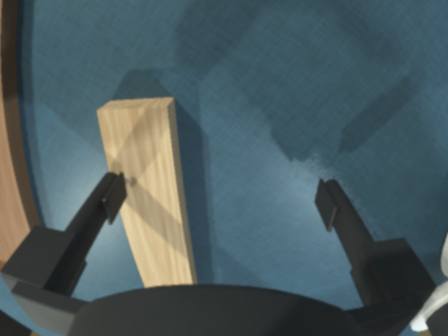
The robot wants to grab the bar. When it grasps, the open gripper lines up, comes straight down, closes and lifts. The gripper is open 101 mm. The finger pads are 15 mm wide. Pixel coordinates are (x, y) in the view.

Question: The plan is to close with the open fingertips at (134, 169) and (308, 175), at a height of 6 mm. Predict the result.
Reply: A finger hits the bar on the way in.
